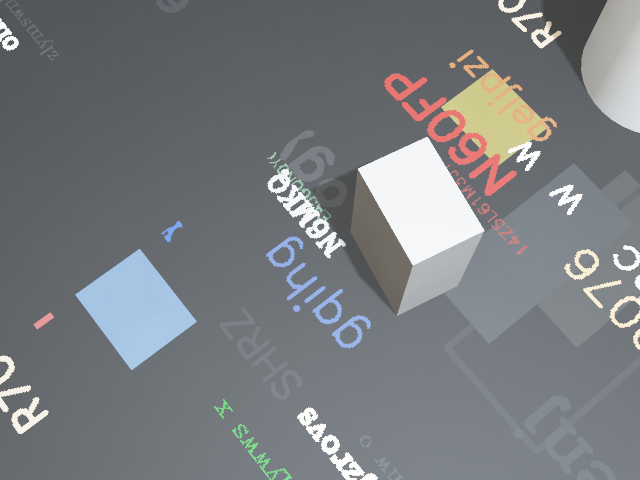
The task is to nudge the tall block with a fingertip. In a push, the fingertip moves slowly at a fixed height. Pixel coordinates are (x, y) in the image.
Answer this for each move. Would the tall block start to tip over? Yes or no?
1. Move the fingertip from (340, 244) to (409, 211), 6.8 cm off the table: Yes
